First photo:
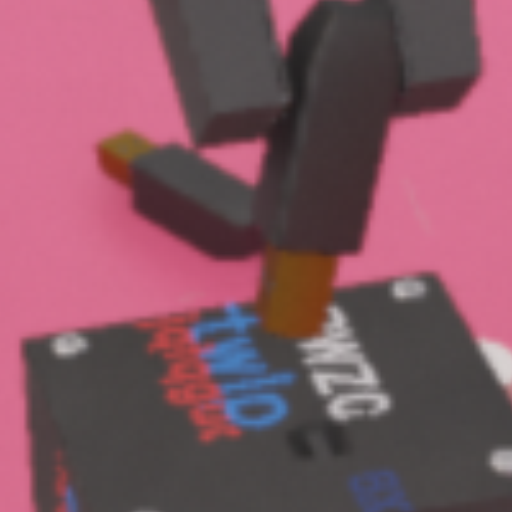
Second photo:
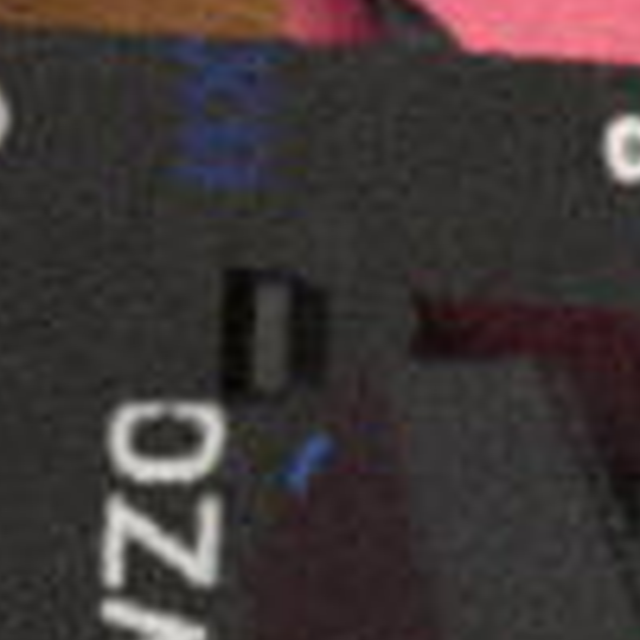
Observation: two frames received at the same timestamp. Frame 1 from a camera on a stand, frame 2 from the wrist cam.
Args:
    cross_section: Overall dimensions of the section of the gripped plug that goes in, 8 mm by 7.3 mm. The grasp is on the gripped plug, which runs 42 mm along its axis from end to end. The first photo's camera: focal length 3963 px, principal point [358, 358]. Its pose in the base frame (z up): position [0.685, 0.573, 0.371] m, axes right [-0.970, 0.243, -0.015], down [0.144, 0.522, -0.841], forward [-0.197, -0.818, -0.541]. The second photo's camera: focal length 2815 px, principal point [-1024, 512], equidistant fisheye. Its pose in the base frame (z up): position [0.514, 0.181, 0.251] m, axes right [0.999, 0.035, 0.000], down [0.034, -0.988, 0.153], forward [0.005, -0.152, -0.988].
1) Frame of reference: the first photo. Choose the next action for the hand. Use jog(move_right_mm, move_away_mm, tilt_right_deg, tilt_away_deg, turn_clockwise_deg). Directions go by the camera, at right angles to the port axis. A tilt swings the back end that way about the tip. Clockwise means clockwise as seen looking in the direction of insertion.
jog(3.7, 1.1, -13, -9, 0)
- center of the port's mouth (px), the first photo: [318, 440]
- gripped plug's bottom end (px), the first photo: [285, 325]
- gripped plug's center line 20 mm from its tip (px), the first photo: [318, 176]
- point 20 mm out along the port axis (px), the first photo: [315, 305]
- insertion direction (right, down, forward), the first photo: [0.01, 0.84, 0.54]
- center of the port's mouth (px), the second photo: [275, 337]
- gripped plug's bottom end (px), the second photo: [471, 368]
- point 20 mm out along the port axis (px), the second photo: [431, 373]
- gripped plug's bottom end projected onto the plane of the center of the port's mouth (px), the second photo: [329, 337]
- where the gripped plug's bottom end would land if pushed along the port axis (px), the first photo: [289, 446]
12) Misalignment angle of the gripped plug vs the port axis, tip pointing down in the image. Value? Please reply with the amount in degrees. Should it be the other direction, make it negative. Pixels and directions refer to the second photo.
-7.9
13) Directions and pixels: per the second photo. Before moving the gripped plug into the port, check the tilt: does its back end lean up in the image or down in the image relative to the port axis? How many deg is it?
7.9 deg down
